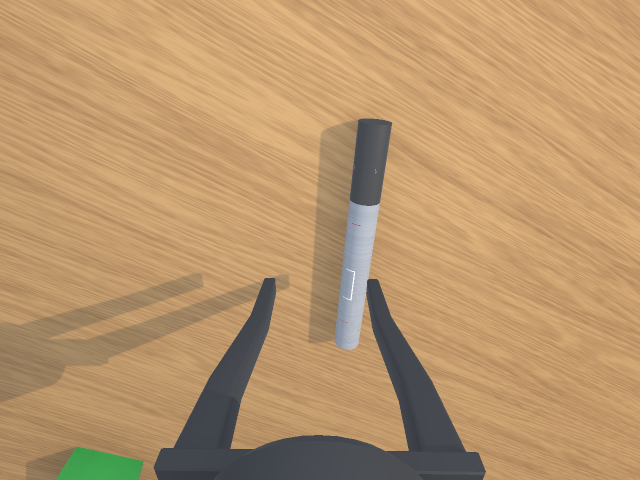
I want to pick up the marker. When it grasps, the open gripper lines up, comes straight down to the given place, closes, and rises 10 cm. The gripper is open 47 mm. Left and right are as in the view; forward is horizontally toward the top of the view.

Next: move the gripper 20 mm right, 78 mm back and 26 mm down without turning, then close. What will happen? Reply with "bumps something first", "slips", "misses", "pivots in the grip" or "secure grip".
misses
